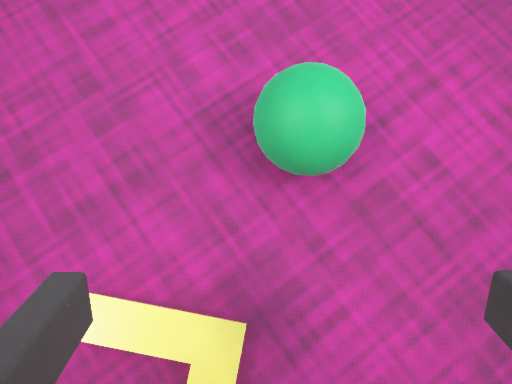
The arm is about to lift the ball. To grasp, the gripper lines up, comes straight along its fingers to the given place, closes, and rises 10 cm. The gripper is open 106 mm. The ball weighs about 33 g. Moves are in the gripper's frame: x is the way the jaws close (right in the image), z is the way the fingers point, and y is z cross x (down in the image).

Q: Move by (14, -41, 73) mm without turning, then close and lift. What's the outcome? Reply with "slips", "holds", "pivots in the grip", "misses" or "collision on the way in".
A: holds

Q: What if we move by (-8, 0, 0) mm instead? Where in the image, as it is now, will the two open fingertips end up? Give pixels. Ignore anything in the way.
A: (59, 296) and (457, 295)

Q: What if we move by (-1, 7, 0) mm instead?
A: (90, 320) and (479, 318)
